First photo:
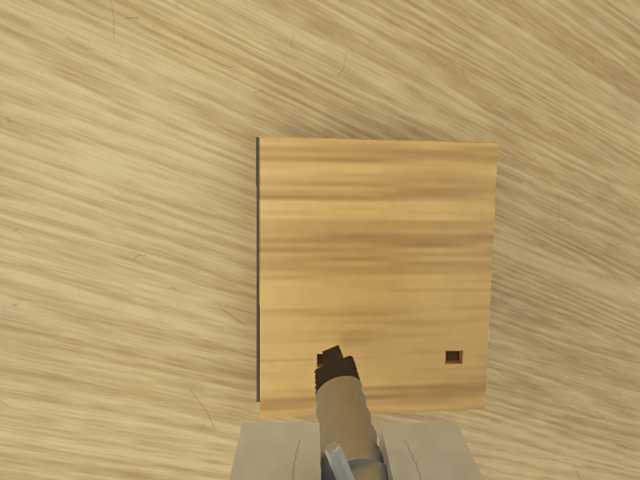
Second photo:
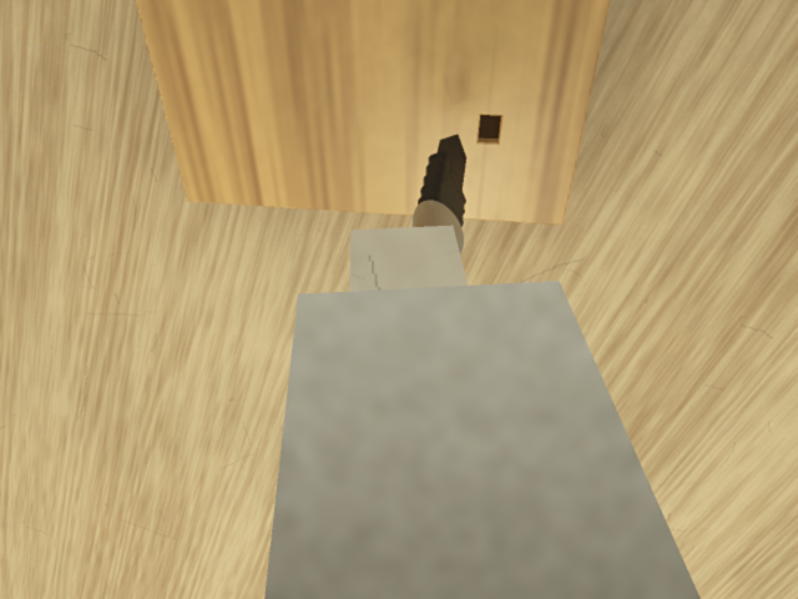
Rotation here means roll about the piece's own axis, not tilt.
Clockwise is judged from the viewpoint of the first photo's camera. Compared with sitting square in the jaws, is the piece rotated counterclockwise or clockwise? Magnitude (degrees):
counterclockwise, 23 deg
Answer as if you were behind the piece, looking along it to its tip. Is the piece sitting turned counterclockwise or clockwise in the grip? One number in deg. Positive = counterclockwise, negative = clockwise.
23
